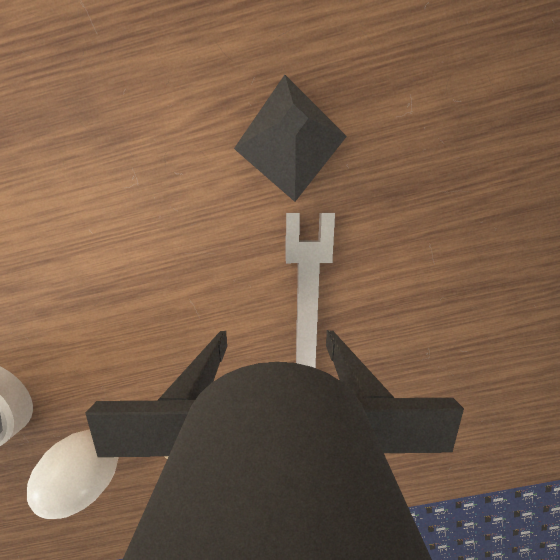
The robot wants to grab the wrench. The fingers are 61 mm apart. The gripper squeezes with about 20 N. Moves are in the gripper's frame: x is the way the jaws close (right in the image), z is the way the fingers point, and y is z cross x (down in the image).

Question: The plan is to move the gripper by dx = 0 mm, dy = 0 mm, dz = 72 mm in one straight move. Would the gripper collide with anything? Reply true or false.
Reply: true

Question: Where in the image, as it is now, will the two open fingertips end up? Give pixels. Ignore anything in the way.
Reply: (243, 298) and (309, 297)

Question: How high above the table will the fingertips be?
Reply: -9 mm

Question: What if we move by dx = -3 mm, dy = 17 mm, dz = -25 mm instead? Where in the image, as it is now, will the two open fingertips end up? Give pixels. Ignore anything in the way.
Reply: (213, 391) and (328, 390)
